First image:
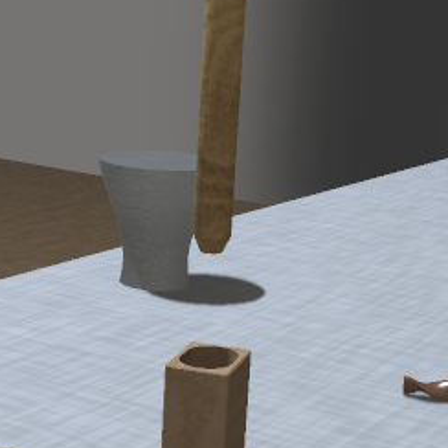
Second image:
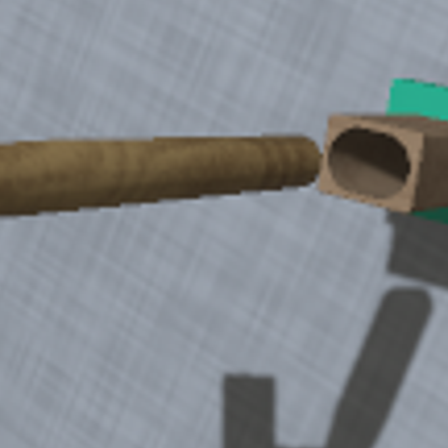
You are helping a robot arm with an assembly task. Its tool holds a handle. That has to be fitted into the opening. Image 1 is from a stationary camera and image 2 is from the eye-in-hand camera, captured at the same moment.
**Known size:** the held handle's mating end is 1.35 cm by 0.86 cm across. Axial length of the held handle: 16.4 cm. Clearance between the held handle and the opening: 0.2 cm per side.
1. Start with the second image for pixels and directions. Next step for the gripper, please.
Roll the handle 18° clockwise, as seen from its back end. Then push it straight in.
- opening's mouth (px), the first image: [209, 357]
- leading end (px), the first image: [211, 249]
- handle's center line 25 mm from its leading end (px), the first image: [217, 139]
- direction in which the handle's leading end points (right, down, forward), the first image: [-0.06, 0.95, 0.31]
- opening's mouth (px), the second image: [368, 163]
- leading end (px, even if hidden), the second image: [298, 162]
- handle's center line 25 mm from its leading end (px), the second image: [211, 167]
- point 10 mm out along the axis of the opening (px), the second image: [342, 164]
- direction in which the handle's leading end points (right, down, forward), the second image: [0.38, -0.01, 0.93]
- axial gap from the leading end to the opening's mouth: 26 mm
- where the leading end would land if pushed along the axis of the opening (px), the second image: [369, 157]
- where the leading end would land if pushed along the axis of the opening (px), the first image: [205, 356]
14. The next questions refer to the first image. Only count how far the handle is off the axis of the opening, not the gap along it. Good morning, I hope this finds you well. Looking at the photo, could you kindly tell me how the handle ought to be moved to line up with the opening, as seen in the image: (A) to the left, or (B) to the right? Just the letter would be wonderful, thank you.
B
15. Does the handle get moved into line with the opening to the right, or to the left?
right
